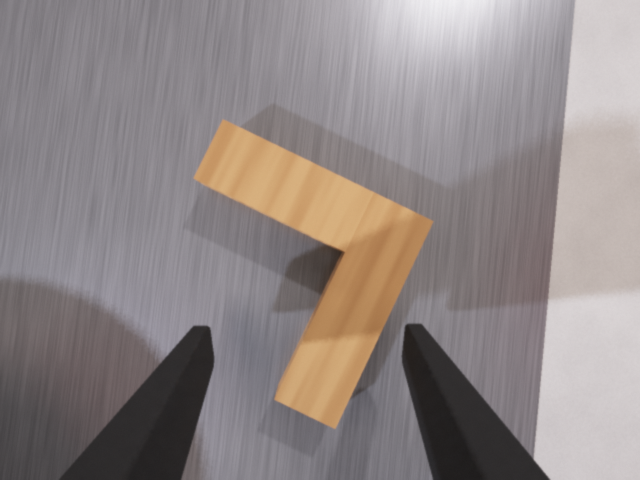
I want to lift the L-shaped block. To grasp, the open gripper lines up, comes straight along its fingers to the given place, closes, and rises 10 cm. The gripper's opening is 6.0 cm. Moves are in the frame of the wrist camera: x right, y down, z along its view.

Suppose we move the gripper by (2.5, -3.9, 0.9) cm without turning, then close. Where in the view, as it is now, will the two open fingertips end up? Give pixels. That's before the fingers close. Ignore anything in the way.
(294, 219) and (470, 218)

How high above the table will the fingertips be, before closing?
1.3 cm

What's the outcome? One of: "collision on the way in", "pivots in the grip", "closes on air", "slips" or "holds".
collision on the way in

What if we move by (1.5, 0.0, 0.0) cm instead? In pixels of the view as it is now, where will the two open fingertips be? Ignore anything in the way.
(259, 342) and (449, 340)

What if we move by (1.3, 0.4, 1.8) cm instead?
(263, 340) and (428, 338)
